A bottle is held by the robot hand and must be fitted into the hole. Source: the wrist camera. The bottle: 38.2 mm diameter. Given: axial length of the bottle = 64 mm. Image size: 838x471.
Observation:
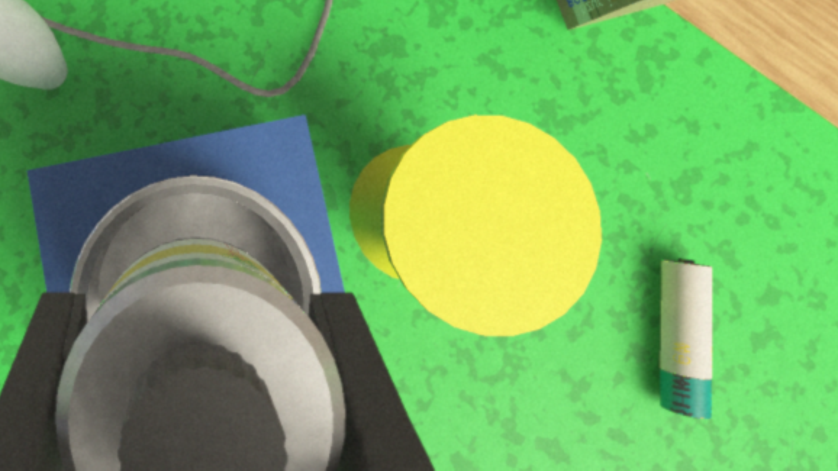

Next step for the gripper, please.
Move the bottle 4 mm up in the image. Then slide it straight in.
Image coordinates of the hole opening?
[195, 304]
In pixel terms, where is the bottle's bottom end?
[196, 331]
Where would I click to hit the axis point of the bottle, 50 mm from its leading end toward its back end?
[200, 413]
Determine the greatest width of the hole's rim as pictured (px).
228 px
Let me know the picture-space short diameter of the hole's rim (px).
218 px
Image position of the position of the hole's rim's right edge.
[305, 304]
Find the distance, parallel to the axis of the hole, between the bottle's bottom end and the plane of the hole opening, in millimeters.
Unclear when looking along the axis: about 2 to 19 mm. A side view would settle it.
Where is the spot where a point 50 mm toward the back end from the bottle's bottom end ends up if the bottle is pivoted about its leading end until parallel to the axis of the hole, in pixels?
[199, 412]
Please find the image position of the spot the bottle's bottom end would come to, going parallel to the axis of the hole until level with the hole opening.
[195, 326]
